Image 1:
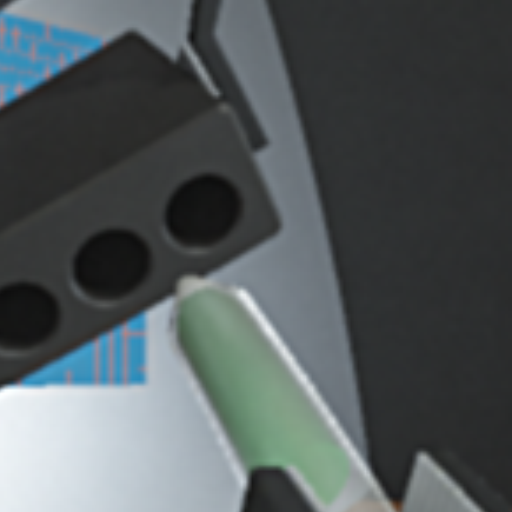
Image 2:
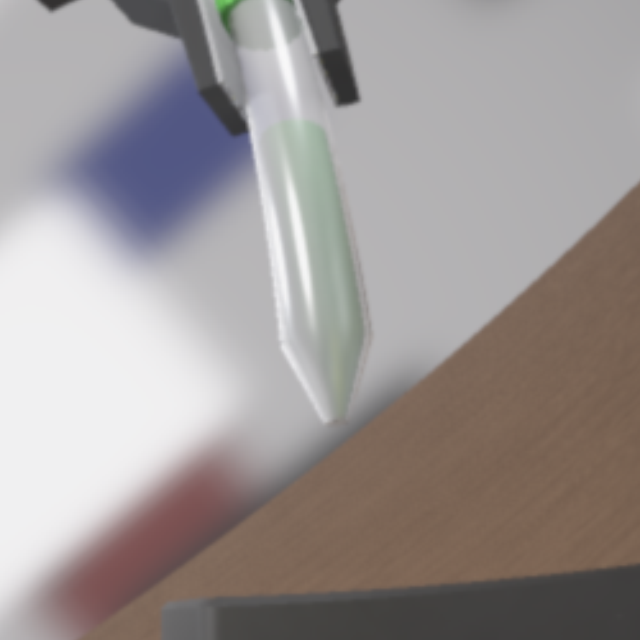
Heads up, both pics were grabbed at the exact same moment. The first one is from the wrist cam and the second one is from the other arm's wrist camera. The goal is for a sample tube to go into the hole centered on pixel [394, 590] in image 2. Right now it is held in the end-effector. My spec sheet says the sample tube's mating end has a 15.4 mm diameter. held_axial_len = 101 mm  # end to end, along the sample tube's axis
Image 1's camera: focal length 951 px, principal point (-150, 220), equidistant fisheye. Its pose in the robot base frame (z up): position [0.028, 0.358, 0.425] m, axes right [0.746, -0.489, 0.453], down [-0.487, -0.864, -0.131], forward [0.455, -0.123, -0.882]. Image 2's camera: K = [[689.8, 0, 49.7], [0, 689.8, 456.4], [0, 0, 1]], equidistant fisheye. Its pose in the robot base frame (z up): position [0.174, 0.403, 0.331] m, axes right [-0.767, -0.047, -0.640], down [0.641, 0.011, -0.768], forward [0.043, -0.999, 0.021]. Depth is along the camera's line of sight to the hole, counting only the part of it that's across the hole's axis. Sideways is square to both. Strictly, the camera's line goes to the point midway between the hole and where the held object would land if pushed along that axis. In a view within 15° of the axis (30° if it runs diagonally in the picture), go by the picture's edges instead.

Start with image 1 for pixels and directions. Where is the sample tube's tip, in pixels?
(187, 286)
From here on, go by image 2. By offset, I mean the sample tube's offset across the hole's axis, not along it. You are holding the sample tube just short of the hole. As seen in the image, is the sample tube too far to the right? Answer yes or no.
No
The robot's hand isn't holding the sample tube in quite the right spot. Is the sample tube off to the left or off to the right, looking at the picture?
It's off to the left.
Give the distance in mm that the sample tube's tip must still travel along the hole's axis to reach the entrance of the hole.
26.6 mm
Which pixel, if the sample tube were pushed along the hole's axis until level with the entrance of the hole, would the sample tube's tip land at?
(348, 592)
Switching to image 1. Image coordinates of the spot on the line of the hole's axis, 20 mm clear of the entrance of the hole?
(136, 316)
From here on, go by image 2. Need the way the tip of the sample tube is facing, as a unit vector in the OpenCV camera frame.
[-0.01, 0.97, -0.22]
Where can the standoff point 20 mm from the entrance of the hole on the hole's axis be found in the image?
(385, 469)
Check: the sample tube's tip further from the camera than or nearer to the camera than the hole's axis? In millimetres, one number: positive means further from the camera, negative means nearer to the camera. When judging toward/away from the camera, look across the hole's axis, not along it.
-8.9
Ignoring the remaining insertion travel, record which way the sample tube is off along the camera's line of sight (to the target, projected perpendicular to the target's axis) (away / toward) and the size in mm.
Toward, 8.9 mm
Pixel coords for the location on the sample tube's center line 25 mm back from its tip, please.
(318, 281)
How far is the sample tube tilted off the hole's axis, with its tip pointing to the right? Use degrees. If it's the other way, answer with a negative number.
0
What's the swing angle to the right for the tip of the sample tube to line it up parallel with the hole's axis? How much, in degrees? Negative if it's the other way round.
0
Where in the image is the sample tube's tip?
(336, 423)
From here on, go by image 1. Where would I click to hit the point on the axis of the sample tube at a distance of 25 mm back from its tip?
(233, 360)
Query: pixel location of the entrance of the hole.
(111, 268)
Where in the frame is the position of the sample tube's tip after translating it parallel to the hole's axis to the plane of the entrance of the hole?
(146, 225)
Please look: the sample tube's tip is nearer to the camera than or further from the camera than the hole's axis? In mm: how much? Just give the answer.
nearer, 4.3 mm
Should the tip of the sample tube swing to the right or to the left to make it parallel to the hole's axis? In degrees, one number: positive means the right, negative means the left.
0
